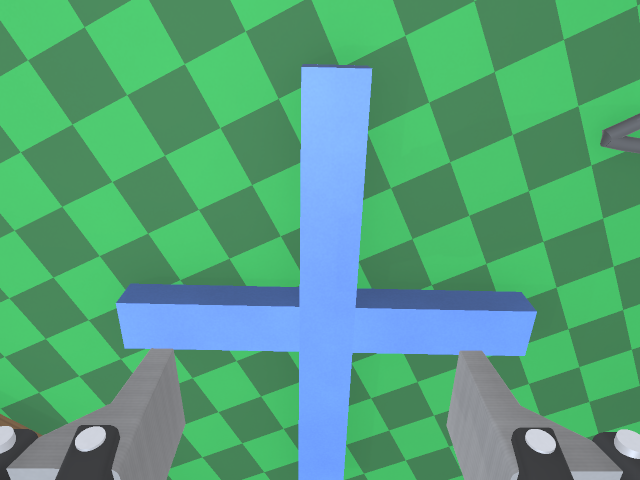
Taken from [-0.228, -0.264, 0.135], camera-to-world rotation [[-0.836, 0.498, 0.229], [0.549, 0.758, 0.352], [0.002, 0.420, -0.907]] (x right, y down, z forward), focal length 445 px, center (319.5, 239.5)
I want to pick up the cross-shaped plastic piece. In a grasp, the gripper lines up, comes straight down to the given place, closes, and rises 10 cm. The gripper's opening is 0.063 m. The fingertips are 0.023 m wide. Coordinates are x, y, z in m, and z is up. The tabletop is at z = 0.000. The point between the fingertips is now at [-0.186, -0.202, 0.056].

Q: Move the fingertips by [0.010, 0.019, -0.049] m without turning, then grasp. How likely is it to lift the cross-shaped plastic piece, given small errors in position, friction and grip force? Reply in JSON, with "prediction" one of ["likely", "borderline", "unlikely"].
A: {"prediction": "unlikely"}

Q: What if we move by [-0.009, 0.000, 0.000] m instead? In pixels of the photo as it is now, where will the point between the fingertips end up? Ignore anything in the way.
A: [348, 373]

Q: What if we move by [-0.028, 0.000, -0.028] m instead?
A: [403, 270]

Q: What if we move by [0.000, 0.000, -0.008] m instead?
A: [316, 367]
